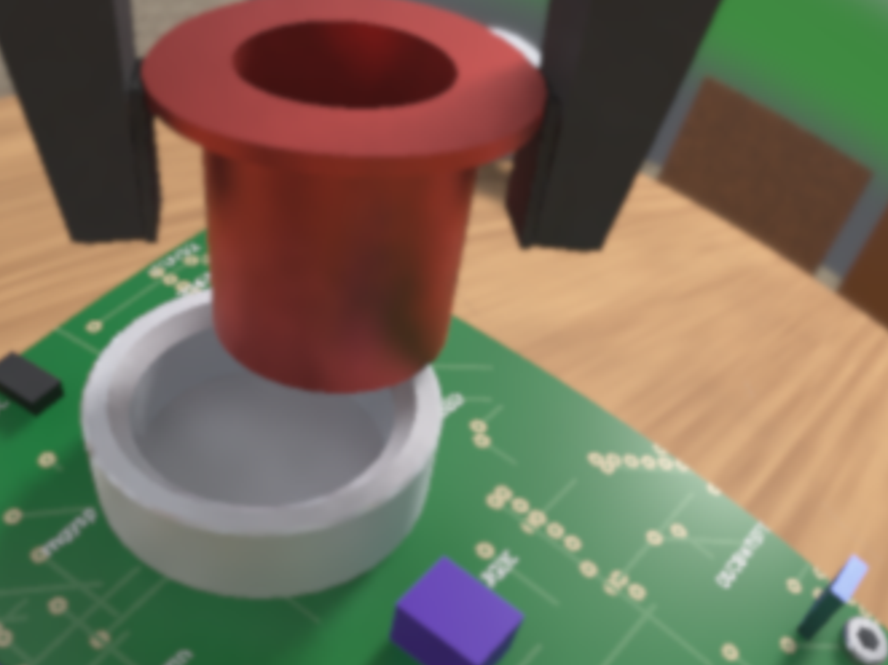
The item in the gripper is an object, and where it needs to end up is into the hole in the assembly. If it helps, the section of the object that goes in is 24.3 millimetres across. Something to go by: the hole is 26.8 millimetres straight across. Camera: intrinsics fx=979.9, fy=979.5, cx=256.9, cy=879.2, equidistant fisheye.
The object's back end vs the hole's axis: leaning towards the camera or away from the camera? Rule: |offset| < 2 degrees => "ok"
ok
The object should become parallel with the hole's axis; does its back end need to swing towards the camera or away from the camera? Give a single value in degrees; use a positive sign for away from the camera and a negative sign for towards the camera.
-0.3
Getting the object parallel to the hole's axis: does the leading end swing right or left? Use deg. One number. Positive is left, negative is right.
0.0
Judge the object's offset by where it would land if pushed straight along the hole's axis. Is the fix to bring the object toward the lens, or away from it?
Toward the lens, 10 mm.
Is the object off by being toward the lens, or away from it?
Away from the lens, 10 mm.
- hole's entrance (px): [261, 391]
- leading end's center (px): [330, 313]
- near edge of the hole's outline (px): [256, 493]
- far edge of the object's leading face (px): [330, 246]
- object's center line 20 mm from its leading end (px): [340, 156]
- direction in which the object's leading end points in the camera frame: [0.01, 0.27, 0.96]
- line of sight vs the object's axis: 49.1 degrees
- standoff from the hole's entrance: 2 mm
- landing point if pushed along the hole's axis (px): [329, 330]
